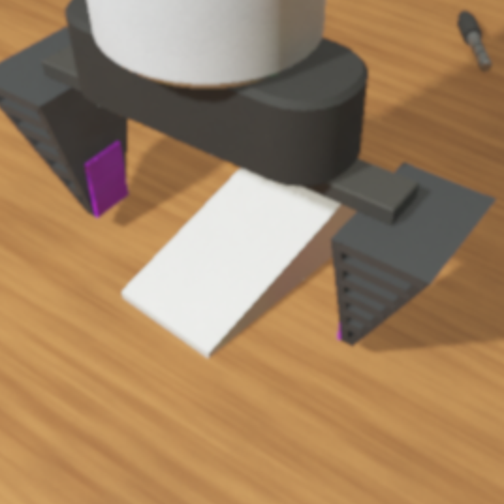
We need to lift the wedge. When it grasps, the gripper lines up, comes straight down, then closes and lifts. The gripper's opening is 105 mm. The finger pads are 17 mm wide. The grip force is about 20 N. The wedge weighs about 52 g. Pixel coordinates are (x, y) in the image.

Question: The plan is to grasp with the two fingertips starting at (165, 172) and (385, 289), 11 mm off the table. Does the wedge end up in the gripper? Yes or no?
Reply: Yes
